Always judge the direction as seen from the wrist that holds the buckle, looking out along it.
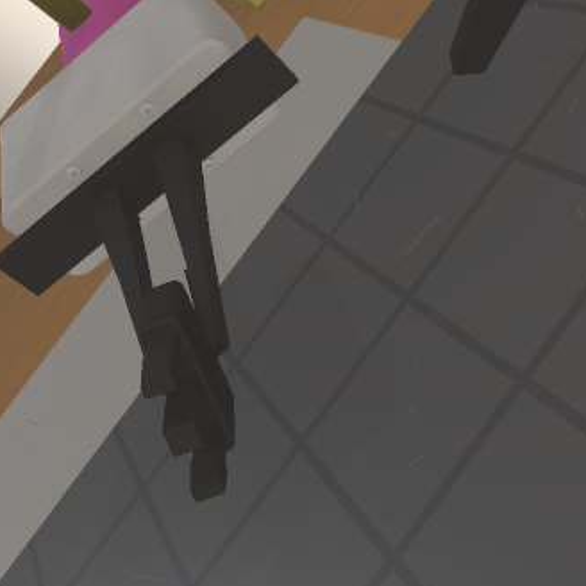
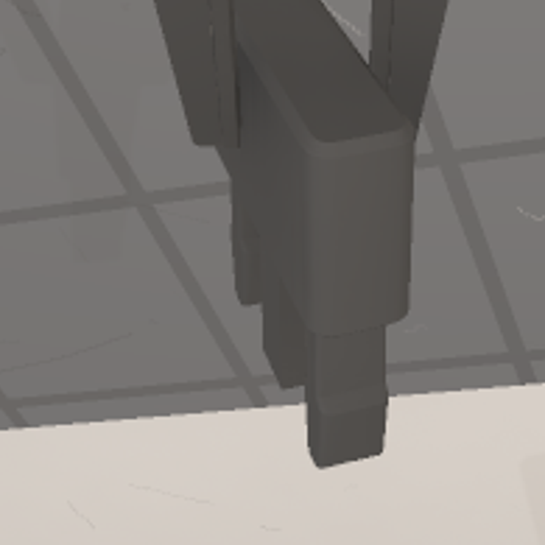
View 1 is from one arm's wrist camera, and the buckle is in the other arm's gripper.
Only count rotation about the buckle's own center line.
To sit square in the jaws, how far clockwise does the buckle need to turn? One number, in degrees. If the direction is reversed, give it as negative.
+19
